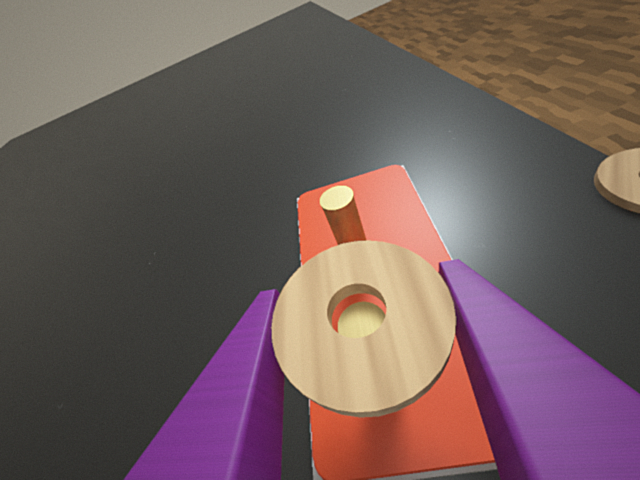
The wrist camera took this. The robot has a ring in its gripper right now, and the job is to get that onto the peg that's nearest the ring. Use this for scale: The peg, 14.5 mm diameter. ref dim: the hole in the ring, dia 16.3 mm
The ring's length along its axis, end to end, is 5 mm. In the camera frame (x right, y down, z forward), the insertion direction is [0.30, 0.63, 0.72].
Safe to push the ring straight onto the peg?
Not yet. Swing the ring's top 2 degrees left, pivoting on its bottom. Shift the ring 1.6 mm toward the camera. Then guide it straight on.
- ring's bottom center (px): (359, 318)
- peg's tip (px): (362, 324)
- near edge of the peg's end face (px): (373, 347)
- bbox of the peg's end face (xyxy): [337, 301, 388, 350]
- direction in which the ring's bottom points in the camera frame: [0.28, 0.66, 0.70]
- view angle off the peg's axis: 26 degrees
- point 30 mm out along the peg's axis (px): (334, 265)
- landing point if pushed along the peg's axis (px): (360, 319)
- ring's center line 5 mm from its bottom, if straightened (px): (355, 310)
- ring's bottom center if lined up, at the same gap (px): (361, 322)
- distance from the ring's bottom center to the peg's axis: 1.6 mm
